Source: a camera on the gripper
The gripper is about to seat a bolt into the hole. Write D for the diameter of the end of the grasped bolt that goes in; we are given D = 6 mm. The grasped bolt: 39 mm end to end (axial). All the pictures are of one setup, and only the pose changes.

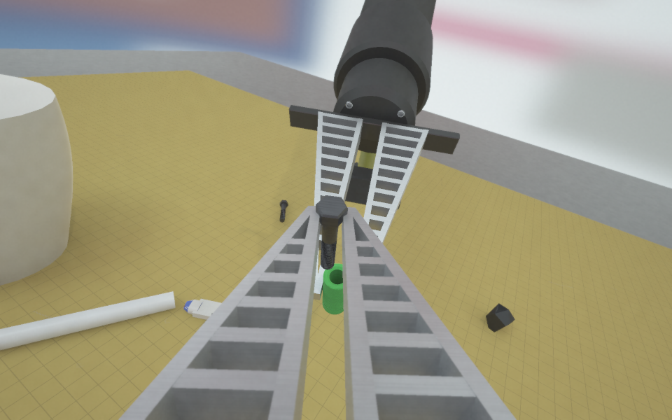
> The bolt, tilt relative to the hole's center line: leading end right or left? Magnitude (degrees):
1° left
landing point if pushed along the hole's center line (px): (326, 273)

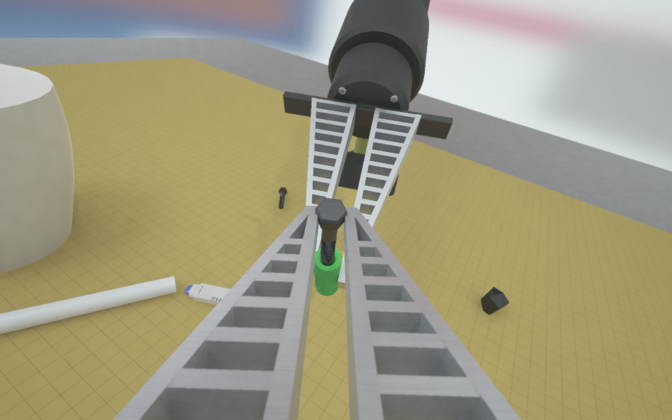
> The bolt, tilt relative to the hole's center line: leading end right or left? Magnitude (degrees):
2° left
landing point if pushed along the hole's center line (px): (326, 266)

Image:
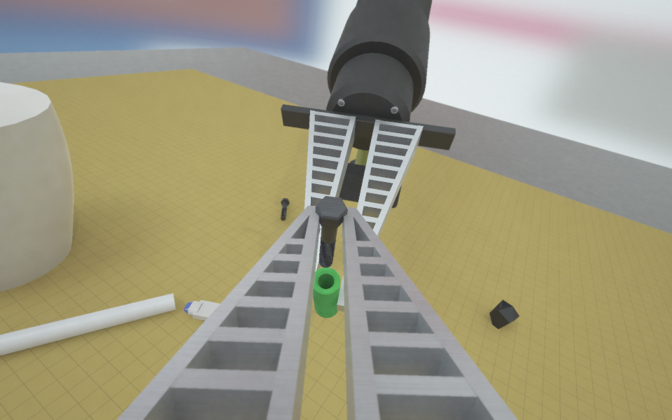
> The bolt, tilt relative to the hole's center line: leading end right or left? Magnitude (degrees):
4° left
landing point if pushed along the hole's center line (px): (326, 270)

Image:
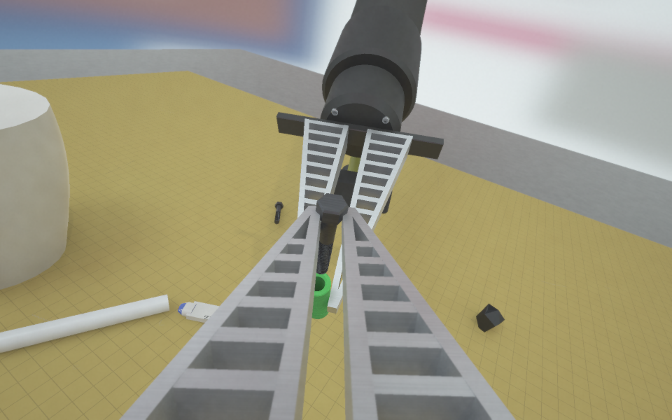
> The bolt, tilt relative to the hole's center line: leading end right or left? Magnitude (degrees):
6° left
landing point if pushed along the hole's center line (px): (321, 285)
